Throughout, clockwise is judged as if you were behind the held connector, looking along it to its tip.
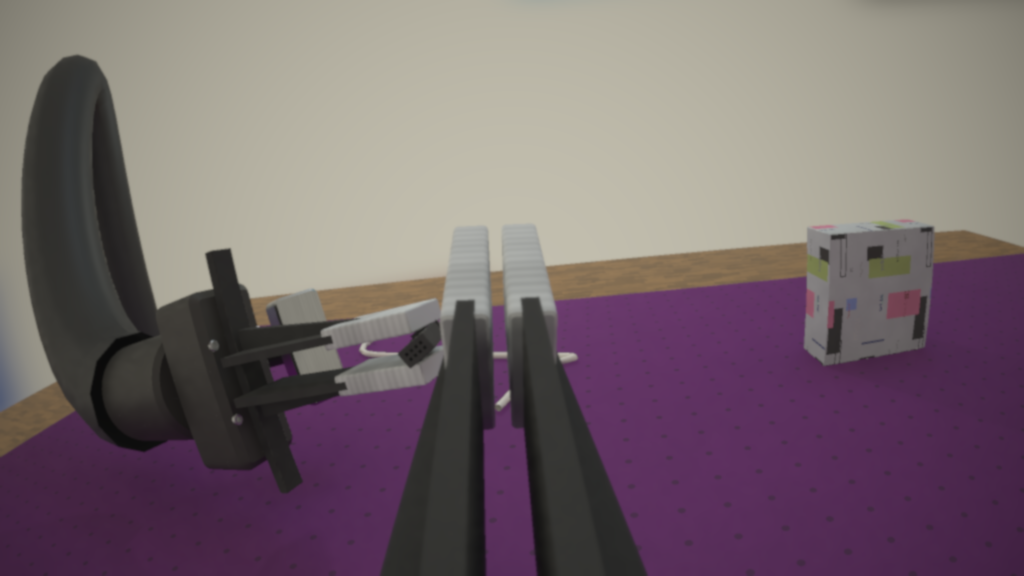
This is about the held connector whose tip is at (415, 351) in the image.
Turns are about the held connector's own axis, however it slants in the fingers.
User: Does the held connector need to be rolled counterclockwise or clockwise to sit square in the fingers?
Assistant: Counterclockwise
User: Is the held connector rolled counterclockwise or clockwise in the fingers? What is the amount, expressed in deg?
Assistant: 26° clockwise
